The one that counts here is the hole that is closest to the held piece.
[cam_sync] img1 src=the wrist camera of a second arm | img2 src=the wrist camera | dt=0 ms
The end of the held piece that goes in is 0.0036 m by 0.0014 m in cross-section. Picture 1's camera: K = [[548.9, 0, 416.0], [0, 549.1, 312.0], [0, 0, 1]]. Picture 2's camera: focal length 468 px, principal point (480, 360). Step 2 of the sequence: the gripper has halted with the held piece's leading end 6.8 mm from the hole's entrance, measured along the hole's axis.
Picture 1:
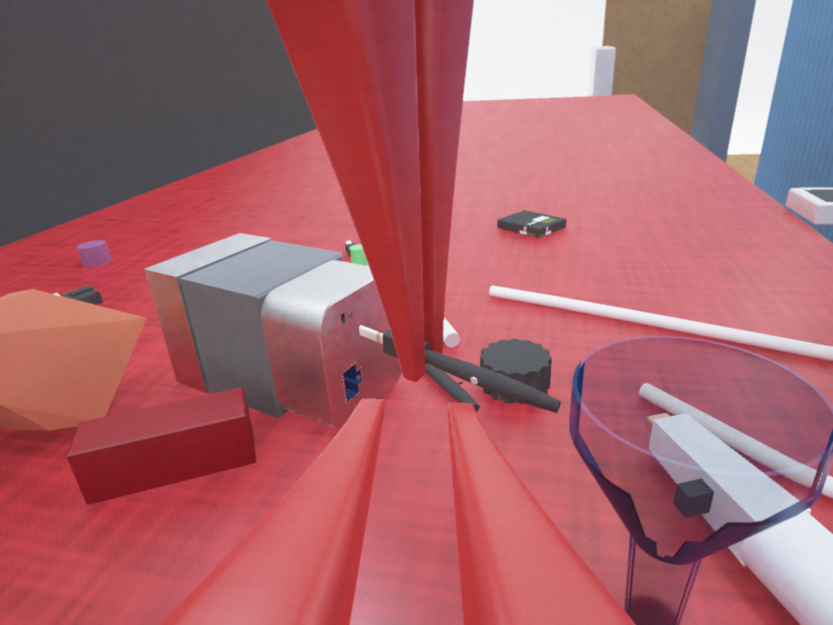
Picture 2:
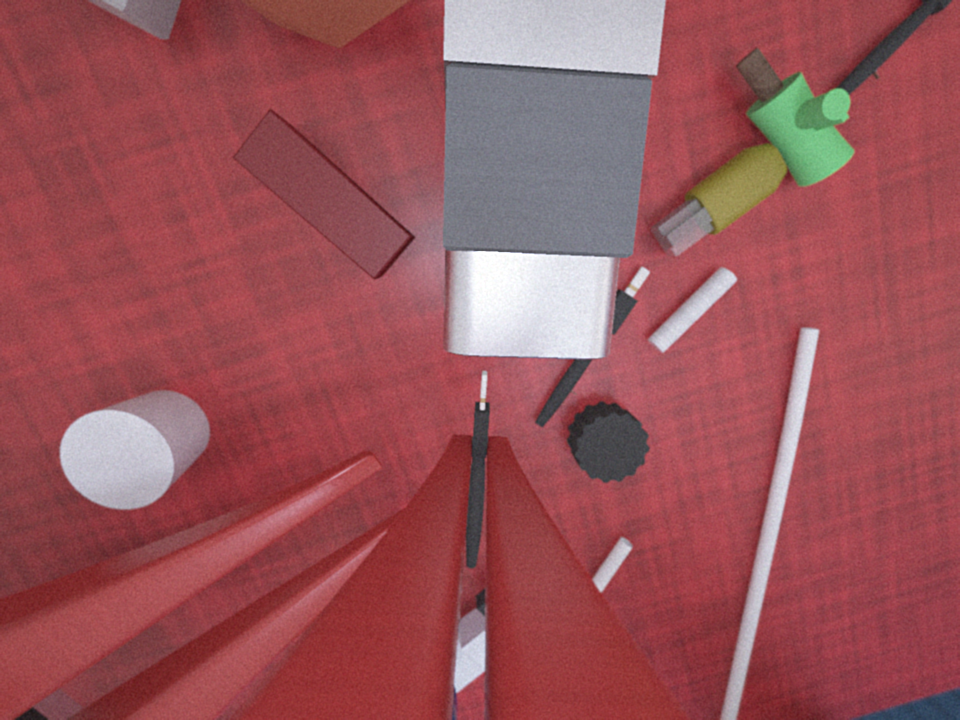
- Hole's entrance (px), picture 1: (343, 318)
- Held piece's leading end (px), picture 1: (360, 330)
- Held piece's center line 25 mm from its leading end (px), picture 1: (426, 355)
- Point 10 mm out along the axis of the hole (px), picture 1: (367, 325)
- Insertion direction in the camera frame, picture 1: [-0.85, -0.19, 0.49]
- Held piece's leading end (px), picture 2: (484, 373)
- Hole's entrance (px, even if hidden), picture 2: (486, 351)
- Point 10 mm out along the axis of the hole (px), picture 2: (484, 387)
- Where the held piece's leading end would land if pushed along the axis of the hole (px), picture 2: (485, 349)
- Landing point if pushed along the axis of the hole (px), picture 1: (344, 326)

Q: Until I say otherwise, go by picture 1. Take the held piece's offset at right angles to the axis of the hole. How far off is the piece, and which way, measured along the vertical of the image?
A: 2 mm toward the bottom

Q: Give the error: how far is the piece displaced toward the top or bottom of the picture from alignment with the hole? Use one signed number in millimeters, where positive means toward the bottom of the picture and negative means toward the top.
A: +2 mm

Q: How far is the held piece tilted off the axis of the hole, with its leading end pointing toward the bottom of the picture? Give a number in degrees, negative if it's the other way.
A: -6

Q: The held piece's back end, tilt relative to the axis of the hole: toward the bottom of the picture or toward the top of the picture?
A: Down

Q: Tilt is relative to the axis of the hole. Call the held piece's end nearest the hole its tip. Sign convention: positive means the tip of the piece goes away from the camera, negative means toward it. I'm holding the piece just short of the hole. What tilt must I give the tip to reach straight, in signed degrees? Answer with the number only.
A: 3

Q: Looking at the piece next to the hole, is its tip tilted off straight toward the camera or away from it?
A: Its tip is tilted off toward the camera.

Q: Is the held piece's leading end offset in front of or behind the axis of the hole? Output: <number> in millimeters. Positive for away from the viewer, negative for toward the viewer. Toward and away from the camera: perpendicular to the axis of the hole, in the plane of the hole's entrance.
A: 2

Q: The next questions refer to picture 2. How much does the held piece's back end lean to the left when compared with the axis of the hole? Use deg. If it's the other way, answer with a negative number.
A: 1
